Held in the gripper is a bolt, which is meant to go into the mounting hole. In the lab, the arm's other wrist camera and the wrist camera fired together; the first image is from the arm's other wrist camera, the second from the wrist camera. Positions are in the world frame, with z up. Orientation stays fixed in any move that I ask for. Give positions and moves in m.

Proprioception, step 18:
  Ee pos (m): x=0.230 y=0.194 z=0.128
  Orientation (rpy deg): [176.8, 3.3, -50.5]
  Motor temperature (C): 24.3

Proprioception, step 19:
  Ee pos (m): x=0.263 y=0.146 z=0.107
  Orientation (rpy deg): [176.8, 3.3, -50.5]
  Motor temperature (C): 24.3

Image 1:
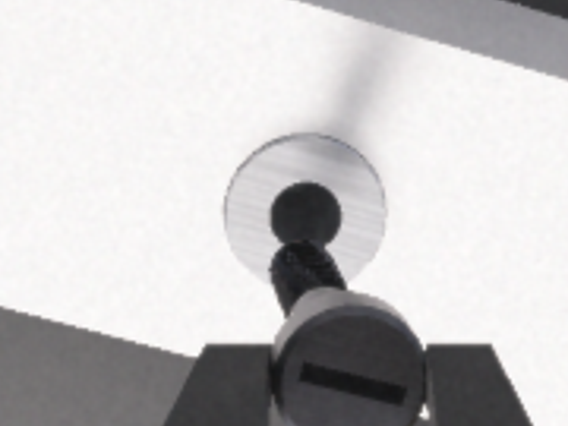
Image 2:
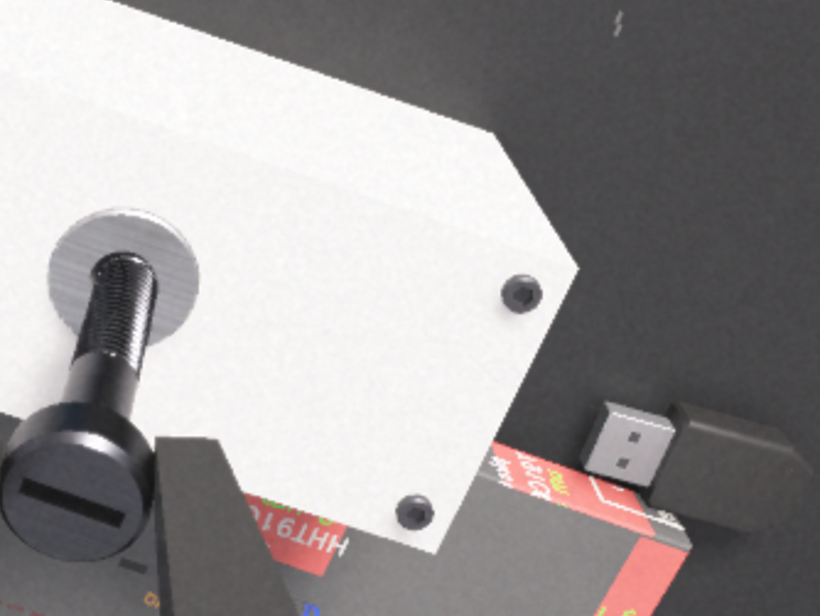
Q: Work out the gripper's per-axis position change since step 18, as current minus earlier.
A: x=0.033 y=-0.048 z=-0.021

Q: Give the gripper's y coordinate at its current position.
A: 0.146
